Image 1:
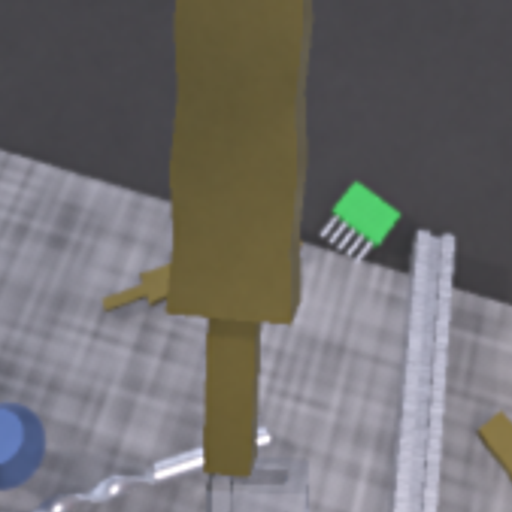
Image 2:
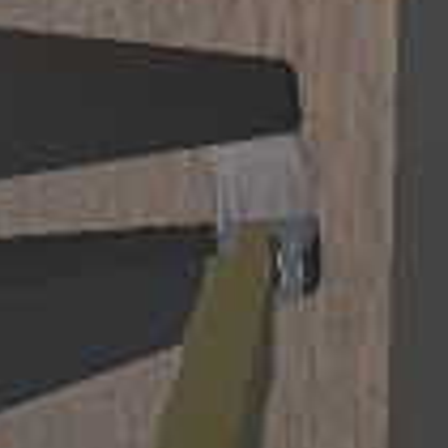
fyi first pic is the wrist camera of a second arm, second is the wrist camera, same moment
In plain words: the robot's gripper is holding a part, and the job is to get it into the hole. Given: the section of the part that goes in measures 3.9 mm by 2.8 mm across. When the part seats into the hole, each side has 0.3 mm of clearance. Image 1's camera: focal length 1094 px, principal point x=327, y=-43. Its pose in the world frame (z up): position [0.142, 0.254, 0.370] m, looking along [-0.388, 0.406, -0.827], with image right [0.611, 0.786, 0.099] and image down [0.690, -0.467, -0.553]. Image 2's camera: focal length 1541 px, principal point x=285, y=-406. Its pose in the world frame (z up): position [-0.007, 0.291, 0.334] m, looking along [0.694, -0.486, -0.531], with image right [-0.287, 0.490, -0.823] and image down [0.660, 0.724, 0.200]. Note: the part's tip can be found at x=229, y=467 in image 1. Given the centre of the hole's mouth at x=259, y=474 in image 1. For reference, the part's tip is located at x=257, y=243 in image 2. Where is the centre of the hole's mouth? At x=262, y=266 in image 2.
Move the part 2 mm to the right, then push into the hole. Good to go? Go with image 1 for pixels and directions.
No. Swing the part's back end 7 degrees away from the viewer, pivoting on its leading end. Roll it 8 degrees anticlockwise, as seen from its back end. Then make that move, and push it straight in.
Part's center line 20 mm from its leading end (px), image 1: x=238, y=225
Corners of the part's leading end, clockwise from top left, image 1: x=210, y=455, x=256, y=460, x=250, y=478, x=202, y=473
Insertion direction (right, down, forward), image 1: [-0.04, 1.00, -0.05]
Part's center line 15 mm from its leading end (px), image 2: x=238, y=327
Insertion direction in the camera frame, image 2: [-0.03, -0.02, 1.00]
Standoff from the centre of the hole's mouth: 1 mm
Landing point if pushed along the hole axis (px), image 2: x=257, y=240
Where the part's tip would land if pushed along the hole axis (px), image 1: x=229, y=473
